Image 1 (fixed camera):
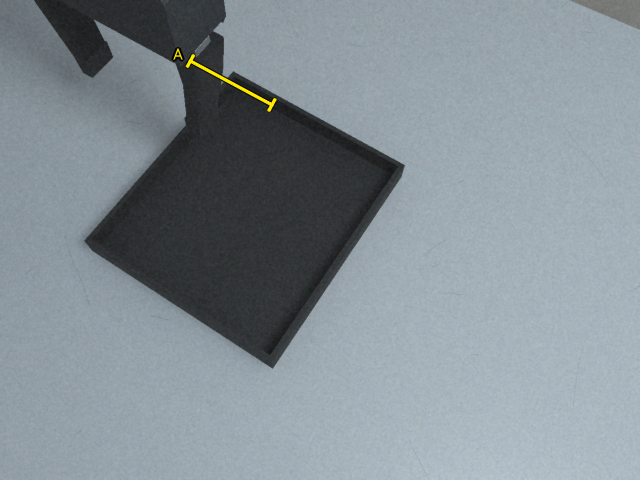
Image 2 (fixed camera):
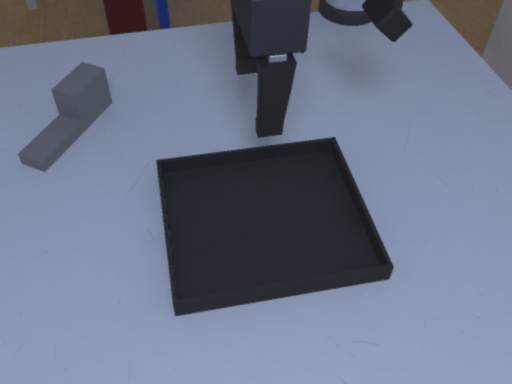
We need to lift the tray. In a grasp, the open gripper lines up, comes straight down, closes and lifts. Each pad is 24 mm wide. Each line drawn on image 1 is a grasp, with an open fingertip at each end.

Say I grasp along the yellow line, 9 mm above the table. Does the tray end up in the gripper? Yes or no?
No
